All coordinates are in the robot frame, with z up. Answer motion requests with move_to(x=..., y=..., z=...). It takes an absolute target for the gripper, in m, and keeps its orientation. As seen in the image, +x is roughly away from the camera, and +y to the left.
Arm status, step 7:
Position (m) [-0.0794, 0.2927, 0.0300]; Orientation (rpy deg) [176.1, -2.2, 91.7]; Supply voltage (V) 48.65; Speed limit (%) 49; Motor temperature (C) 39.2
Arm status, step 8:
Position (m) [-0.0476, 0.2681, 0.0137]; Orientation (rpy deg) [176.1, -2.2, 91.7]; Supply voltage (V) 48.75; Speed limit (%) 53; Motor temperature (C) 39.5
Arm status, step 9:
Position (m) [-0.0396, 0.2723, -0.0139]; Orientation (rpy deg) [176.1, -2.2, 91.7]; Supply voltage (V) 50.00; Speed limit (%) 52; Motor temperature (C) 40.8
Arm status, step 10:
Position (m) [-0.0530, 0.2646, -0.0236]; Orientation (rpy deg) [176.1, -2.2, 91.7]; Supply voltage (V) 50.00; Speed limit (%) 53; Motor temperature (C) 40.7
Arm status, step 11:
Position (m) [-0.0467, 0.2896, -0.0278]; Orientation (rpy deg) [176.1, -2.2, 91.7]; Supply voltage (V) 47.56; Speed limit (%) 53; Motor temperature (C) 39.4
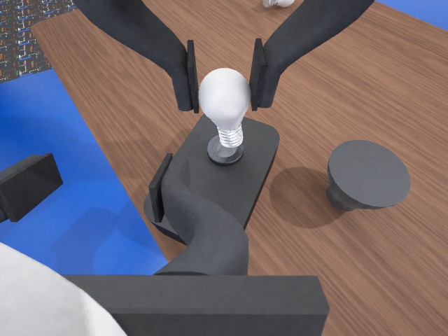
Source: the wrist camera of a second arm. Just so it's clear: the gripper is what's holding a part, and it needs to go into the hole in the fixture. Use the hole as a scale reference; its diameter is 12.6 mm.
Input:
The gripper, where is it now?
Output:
[-0.0467, 0.2896, -0.0278]
